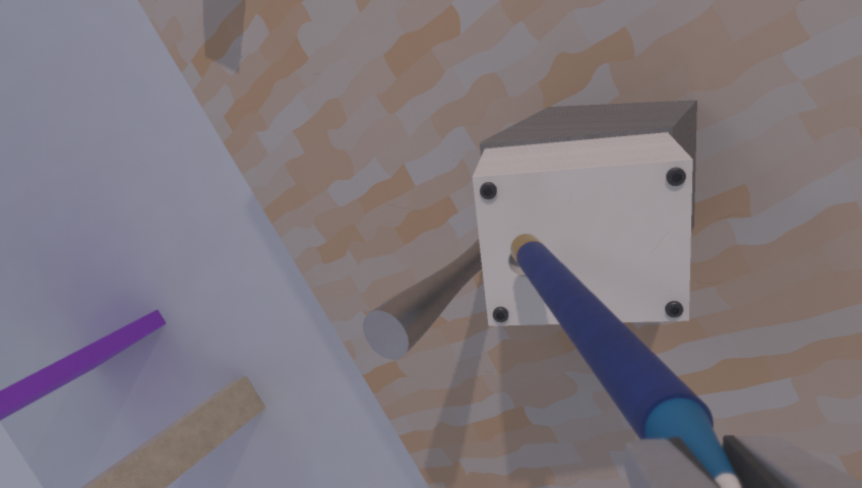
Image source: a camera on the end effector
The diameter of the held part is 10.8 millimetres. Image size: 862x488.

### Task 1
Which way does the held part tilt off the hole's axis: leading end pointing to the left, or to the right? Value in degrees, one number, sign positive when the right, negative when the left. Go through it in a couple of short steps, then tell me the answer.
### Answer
Leading end at (525,248)
50 mm back along its center line: (557,285)
If it were straight, that would be at (518,314)
The difference has a component of 35.2 px to the right
At about 3.68 px/mm, that's 35.2 / 3.68 = 9.6 mm
Its tail end leans asin(9.6 / 50) = 11° that way, so its leading end points to the left
Answer: -11

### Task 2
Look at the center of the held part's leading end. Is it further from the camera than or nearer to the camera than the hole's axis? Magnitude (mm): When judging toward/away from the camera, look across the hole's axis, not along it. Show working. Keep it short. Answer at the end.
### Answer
Leading end at (525,248), hole at (524,262)
Gap along the axis ≈ 13.9 mm
Pushed straight in, it lands at (526,234)
Its miss has a component of 27.8 px nearer to the camera
Scale that way ≈ 2.44 px/mm
Offset = 27.8 / 2.44 = 11.4 mm
Answer: nearer, 11.4 mm

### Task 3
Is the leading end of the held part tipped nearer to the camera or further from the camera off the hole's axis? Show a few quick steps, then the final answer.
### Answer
Leading end at (525,248)
50 mm back along its center line: (557,285)
If it were straight, that would be at (518,314)
The difference has a component of 29.6 px nearer to the camera
At about 3.24 px/mm, that's 29.6 / 3.24 = 9.1 mm
Its tail end leans asin(9.1 / 50) = 10° that way, so its leading end points further from the camera
Answer: further

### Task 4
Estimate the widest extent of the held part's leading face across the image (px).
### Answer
25 px

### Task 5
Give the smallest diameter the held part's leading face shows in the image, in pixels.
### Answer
24 px

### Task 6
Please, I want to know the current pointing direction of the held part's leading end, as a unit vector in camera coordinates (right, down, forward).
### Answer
[-0.02, -0.20, 0.98]

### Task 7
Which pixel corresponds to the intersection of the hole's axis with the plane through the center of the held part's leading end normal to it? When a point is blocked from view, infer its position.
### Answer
(523,277)
